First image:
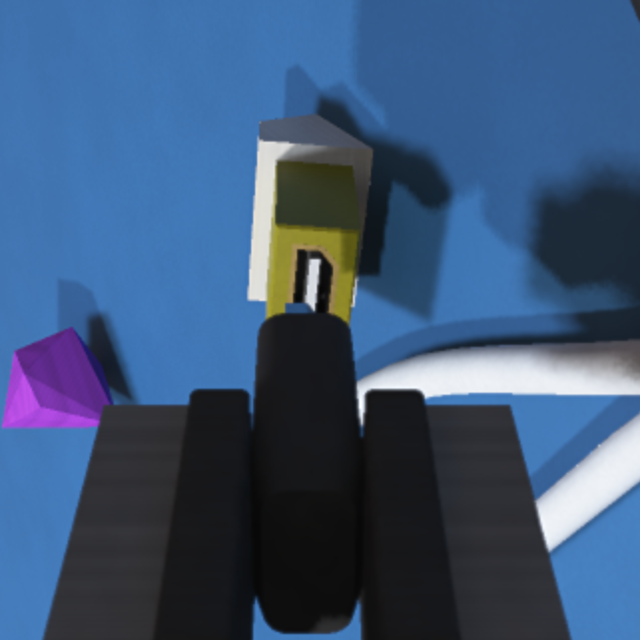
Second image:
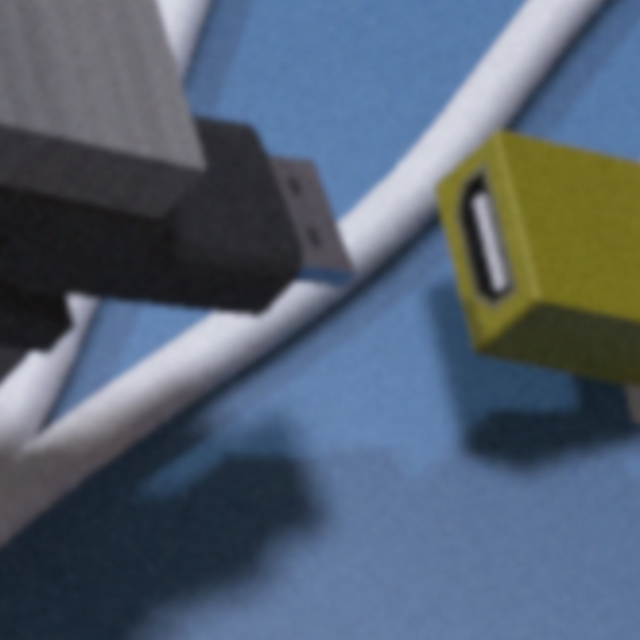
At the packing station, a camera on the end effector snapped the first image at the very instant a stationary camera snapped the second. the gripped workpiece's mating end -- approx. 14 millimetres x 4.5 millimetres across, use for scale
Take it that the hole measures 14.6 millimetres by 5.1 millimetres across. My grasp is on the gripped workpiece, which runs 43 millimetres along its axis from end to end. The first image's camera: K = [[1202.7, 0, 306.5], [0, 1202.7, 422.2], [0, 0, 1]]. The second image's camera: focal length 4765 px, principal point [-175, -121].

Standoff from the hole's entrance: 23 mm
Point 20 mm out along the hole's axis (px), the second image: [329, 208]
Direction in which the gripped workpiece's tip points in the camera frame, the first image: [-0.01, -0.48, 0.88]
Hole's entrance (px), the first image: [311, 298]
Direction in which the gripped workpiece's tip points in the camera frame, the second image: [0.83, 0.14, 0.53]
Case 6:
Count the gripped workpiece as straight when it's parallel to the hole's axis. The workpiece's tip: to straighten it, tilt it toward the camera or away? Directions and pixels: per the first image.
Toward, by 5°.
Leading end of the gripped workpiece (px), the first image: [304, 356]
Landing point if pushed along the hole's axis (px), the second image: [501, 265]
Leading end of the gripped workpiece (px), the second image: [324, 228]
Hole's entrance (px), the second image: [483, 240]
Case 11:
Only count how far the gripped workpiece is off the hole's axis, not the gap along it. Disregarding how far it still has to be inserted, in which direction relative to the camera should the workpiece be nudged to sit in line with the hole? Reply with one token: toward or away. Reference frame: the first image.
away
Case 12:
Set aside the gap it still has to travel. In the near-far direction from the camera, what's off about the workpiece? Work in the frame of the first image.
It's too near the camera.
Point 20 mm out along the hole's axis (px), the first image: [314, 373]
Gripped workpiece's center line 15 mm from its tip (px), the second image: [208, 213]
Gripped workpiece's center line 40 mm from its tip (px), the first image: [307, 544]
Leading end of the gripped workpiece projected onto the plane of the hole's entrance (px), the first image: [301, 271]
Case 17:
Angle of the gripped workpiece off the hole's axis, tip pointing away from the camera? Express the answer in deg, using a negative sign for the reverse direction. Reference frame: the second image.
+4
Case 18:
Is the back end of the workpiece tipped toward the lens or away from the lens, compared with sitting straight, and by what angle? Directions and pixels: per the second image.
Toward the lens, 4°
